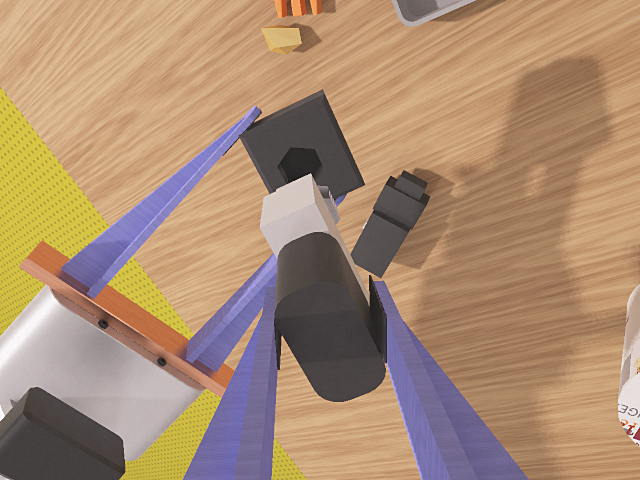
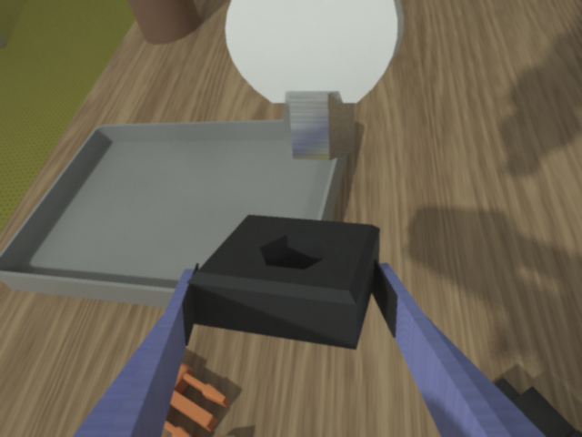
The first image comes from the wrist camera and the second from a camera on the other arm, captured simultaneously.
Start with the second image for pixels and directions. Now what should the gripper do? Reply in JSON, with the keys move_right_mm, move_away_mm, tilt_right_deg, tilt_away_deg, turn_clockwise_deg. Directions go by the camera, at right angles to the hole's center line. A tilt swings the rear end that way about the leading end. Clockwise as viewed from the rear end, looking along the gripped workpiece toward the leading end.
{"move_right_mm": -7.9, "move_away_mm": 0.6, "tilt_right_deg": 0, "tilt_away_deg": -1, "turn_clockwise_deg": 0}
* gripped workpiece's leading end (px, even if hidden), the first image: [313, 203]
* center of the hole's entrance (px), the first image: [301, 168]
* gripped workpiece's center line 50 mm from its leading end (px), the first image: [320, 255]
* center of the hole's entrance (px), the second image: [295, 250]
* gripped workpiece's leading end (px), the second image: [319, 151]
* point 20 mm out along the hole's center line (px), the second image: [291, 186]
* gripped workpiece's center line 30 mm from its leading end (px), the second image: [314, 28]
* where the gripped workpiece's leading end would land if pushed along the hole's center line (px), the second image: [322, 250]
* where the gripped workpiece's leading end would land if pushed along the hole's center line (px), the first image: [311, 181]
